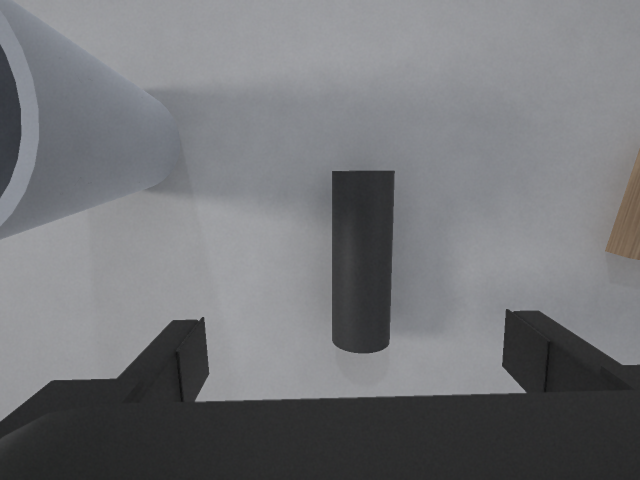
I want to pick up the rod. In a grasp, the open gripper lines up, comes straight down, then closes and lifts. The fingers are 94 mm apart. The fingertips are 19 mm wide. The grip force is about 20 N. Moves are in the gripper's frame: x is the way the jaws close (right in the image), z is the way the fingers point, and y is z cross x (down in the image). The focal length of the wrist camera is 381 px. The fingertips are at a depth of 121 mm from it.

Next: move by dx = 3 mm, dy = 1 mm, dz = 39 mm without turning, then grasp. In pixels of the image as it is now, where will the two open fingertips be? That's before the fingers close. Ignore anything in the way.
(242, 304) and (467, 298)

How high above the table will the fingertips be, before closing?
35 mm

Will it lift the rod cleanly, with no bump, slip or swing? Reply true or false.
false

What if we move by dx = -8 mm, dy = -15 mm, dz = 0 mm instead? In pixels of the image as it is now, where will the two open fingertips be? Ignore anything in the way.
(176, 302) and (480, 294)

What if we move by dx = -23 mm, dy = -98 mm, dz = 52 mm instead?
(166, 62) and (400, 55)

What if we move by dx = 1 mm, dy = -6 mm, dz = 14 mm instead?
(218, 311) and (488, 304)

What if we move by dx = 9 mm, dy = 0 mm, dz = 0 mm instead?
(234, 345) and (531, 337)
